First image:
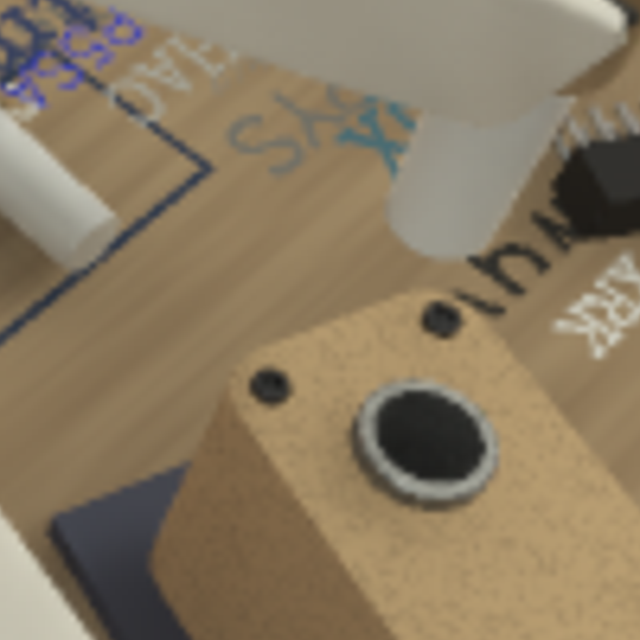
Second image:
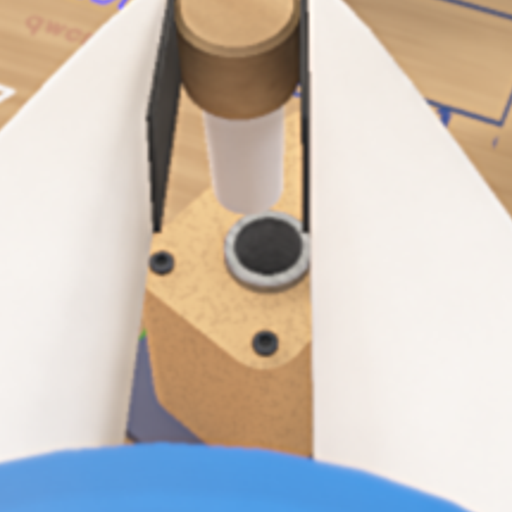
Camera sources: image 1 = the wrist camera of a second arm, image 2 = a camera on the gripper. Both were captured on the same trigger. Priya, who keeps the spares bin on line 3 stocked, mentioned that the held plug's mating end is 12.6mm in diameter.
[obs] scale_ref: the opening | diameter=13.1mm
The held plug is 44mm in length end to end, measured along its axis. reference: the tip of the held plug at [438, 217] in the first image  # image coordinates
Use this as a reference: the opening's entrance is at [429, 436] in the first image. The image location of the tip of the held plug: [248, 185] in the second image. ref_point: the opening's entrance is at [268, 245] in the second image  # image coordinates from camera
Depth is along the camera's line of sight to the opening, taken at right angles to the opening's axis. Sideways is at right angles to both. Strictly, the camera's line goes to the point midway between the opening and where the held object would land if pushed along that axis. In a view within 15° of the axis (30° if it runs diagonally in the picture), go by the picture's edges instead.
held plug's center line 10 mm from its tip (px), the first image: [468, 158]
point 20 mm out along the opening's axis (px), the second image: [266, 182]
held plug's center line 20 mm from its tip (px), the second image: [243, 110]
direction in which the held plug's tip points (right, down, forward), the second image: [0.01, 0.65, 0.76]
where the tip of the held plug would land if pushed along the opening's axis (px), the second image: [252, 296]
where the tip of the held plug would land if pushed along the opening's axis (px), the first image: [345, 385]
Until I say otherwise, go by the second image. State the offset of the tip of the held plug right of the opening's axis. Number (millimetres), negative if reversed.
-3.1
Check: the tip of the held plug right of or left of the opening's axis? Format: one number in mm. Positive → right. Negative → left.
-3.1
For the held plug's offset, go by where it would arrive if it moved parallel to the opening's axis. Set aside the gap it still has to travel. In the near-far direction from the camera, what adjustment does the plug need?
Move it farther from the camera.
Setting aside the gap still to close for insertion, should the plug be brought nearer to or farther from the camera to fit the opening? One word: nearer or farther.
farther
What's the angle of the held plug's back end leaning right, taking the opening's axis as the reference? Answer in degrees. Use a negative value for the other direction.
-1
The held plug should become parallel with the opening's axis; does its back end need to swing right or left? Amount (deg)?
right, 1 degree
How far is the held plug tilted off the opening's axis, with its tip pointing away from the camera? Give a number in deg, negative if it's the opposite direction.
+2
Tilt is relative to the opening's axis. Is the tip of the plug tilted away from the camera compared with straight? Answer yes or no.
yes
